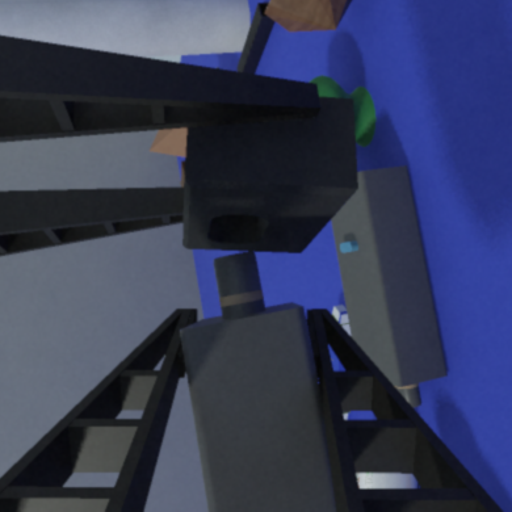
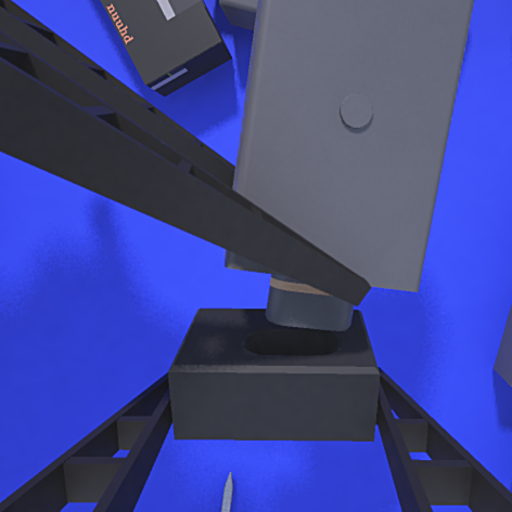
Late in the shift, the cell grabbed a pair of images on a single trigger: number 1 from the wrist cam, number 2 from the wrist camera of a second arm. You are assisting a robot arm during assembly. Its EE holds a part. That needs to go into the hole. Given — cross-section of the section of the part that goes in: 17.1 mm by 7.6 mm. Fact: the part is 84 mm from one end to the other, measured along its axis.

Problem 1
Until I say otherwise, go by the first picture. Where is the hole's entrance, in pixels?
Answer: (236, 230)
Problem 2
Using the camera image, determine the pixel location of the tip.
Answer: (235, 257)
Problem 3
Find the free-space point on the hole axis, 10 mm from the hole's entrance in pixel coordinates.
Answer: (235, 285)
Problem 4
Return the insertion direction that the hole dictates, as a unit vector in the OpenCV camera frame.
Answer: [0.00, -0.94, 0.34]
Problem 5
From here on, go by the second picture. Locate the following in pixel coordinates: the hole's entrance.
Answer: (292, 341)
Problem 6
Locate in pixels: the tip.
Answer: (307, 323)
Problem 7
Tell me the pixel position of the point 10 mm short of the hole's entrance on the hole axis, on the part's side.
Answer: (292, 295)
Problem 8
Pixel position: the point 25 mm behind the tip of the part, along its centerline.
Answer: (328, 196)
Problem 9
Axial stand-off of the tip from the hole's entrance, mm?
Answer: 4.2 mm
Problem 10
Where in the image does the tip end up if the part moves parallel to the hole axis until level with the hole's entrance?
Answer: (307, 341)
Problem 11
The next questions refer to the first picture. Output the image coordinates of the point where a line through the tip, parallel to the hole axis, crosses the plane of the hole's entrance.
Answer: (235, 235)
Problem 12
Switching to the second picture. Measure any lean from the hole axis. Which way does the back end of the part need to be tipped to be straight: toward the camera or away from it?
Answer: The back end needs to be tipped toward the camera.
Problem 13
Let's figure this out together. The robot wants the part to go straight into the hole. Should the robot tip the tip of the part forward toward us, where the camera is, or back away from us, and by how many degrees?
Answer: Back away from us, 12 degrees.
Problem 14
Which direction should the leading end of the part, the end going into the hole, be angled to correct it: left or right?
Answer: right
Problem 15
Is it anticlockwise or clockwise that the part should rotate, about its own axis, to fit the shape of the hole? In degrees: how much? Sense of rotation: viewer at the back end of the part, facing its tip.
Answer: 9 degrees clockwise
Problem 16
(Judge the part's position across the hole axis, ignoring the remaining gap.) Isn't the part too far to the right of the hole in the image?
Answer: Yes
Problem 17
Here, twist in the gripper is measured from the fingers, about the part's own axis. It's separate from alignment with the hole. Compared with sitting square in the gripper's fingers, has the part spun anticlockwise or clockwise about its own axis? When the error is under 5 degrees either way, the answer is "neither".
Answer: neither
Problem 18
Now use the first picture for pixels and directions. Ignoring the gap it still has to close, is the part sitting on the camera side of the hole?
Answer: No
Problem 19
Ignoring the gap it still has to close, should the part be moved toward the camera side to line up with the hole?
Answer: Yes
